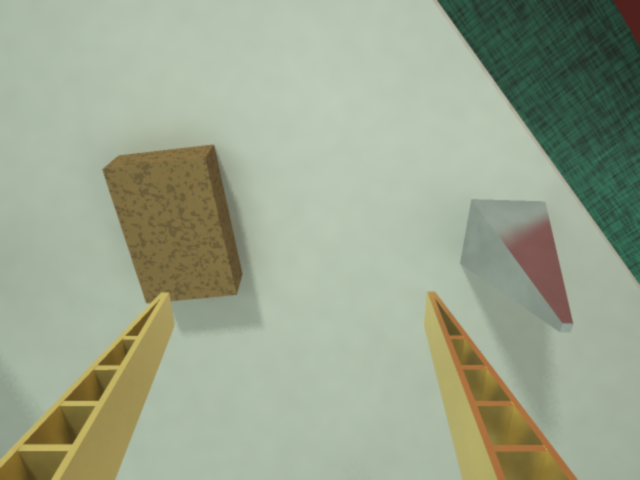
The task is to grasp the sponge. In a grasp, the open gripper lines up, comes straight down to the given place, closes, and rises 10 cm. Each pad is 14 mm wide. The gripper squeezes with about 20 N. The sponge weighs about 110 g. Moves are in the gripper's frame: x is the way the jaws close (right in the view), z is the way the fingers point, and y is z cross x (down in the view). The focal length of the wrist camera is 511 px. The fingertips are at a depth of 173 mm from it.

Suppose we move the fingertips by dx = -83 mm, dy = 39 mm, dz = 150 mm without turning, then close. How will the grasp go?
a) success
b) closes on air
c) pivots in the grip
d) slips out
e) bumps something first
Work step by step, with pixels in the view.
Open fingertips: (113, 224) and (248, 224)
Their height above the table: 8 mm
Way in: clear.
The fingers overlap it by 18 mm from their tips.
Width at the pads: 61 mm
Once gripped, the pads press on it about 5° from head-on.
Weight: about 110 g
Center of mass: (178, 226), 1 mm horizontally from the middle of where it's gripped
The pads can hold that.
Answer: a

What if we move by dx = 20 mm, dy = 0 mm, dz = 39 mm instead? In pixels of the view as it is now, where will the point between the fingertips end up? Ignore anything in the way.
(352, 253)

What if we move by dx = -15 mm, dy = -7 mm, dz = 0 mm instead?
(251, 292)

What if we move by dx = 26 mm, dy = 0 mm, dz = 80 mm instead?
(361, 212)

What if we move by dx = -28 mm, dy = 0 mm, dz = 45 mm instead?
(236, 247)
